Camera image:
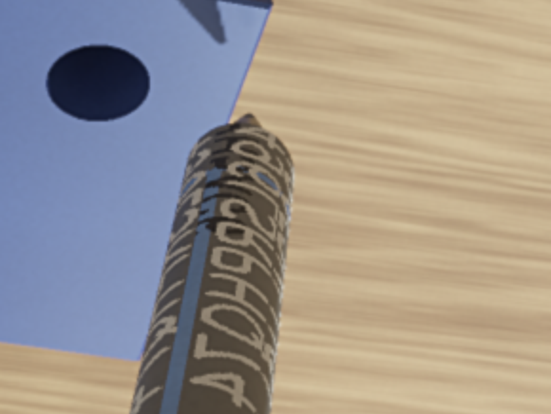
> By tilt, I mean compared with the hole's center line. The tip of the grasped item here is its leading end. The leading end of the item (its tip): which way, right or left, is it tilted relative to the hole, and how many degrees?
Right, 6°
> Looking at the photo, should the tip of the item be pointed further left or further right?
It should be pointed further left.
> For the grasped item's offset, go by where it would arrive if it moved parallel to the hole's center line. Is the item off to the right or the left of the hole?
It's off to the right.
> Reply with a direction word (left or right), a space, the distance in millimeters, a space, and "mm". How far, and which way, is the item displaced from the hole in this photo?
right 16.1 mm
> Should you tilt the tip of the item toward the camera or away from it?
toward
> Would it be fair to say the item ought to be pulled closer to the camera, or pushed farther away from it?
pulled
